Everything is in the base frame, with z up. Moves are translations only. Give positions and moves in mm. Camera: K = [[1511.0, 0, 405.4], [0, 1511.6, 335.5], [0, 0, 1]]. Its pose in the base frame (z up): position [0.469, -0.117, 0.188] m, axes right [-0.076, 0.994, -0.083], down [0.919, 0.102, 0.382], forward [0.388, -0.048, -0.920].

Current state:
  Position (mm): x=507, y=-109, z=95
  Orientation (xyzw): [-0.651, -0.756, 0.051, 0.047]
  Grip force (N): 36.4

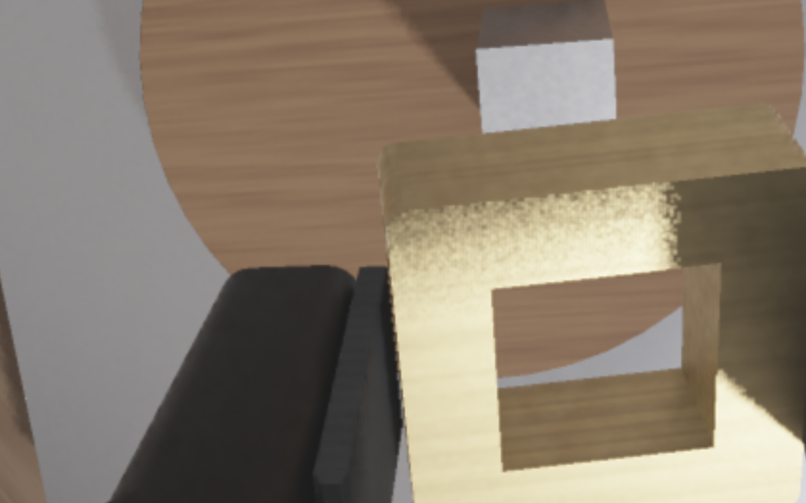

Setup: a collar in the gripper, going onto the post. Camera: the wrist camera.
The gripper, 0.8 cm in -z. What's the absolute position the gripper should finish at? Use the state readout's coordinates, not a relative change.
x=507, y=-109, z=87
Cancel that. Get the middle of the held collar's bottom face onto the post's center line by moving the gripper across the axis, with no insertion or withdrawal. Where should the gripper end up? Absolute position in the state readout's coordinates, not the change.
x=505, y=-111, z=95
